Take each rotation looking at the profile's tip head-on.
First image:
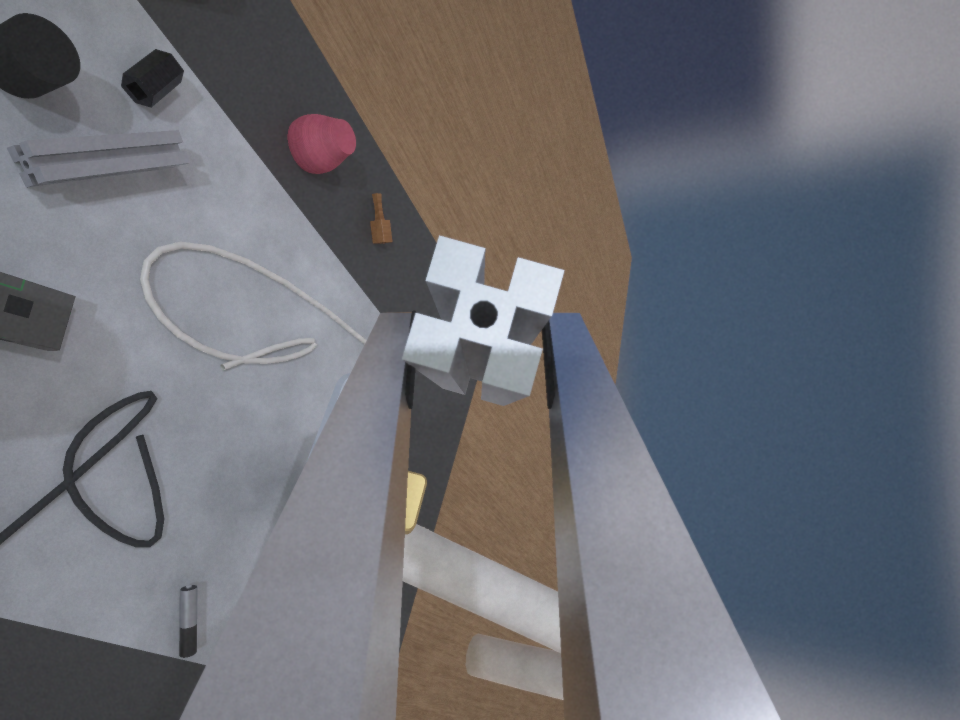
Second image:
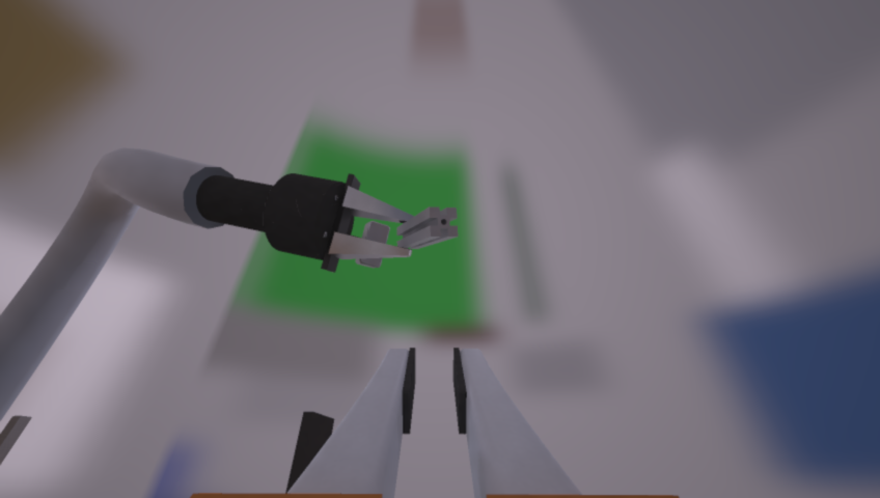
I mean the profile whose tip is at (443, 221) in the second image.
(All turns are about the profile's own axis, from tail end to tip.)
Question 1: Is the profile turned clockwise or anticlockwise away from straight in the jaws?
anticlockwise
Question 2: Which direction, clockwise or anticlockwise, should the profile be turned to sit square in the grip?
clockwise
